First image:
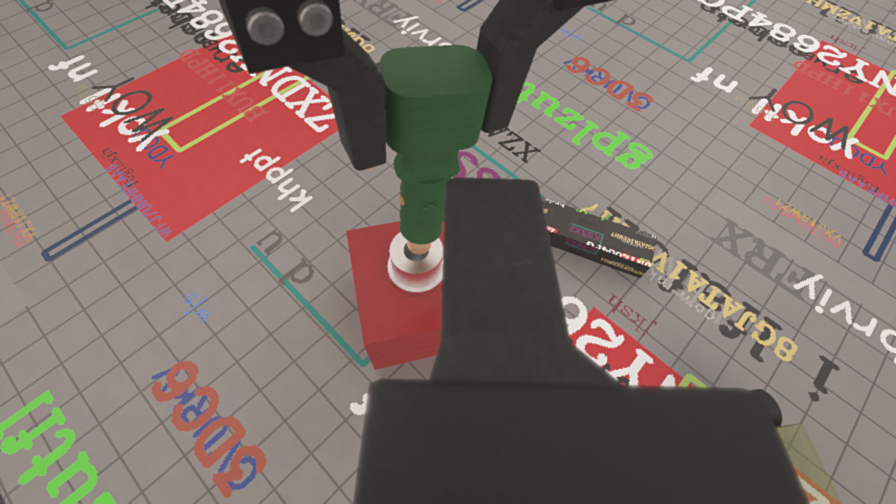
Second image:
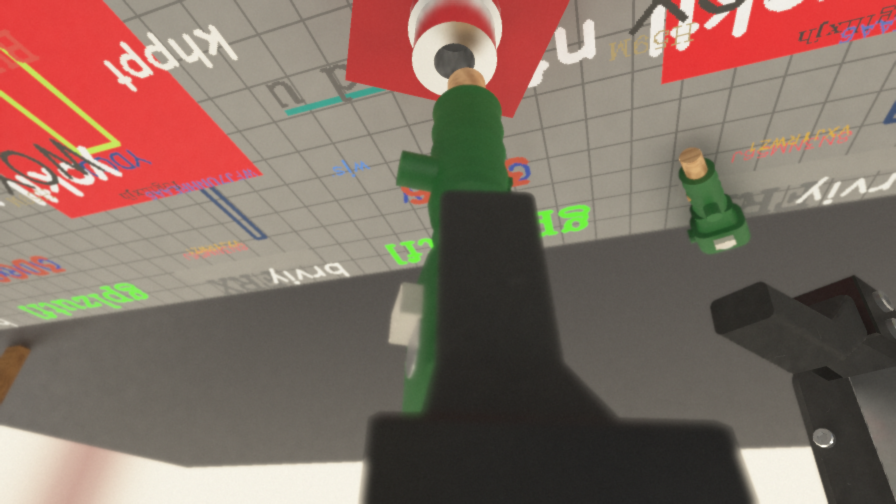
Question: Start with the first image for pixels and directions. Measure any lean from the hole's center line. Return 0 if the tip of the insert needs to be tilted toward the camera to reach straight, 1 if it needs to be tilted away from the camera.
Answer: 1

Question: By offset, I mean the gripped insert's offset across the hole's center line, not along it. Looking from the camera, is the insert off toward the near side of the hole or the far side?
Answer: Near side

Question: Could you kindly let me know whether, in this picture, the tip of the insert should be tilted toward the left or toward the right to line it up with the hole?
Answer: The tip should be tilted toward the right.

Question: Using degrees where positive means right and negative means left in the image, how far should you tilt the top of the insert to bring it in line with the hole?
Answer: -4.3°

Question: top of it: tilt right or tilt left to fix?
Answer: left

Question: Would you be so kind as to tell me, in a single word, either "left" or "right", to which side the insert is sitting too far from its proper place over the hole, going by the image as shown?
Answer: right

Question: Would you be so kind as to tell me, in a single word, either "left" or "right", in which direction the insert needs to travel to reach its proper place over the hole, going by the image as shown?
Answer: left

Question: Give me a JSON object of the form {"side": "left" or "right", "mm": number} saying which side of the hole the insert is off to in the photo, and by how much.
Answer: {"side": "right", "mm": 1.3}
